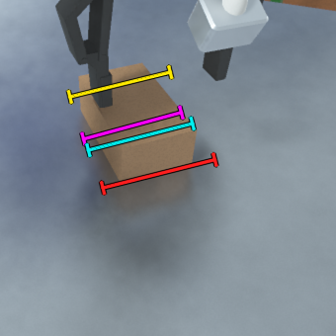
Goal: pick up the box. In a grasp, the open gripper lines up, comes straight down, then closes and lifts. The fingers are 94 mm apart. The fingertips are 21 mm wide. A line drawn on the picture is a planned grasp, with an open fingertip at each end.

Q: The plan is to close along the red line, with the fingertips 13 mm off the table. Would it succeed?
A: No.
